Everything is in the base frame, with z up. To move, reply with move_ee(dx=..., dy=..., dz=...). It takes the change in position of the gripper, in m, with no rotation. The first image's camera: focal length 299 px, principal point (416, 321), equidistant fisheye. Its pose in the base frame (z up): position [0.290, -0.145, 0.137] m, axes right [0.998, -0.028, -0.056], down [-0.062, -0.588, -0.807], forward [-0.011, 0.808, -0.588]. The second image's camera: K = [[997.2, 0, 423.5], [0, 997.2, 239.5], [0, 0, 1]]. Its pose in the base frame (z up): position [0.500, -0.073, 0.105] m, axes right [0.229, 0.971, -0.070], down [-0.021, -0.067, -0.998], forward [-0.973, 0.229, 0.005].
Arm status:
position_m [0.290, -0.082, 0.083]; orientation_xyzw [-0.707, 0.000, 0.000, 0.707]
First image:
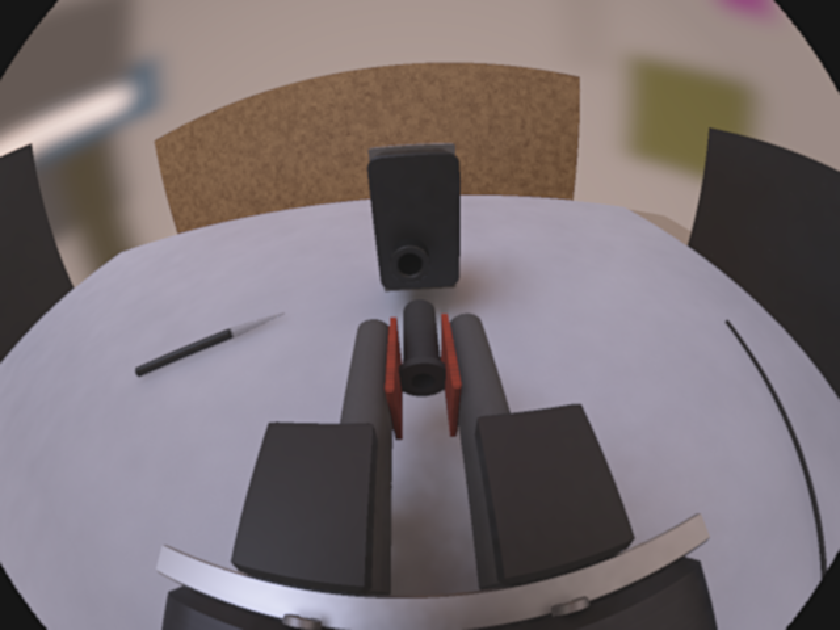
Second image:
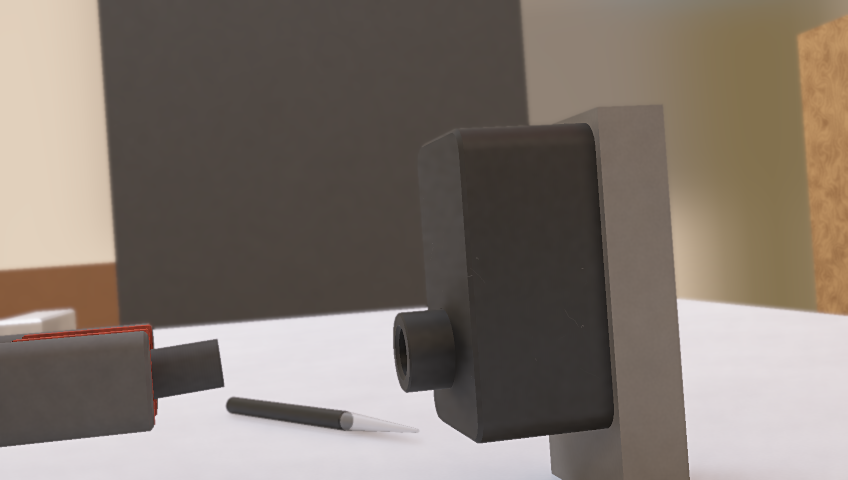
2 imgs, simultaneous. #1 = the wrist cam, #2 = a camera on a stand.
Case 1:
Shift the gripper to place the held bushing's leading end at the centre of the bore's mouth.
move_ee(dx=-0.003, dy=0.038, dz=-0.002)

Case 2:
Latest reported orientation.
[-0.707, 0.000, 0.000, 0.707]

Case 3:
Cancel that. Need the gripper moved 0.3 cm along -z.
move_ee(dx=0.000, dy=0.000, dz=-0.003)
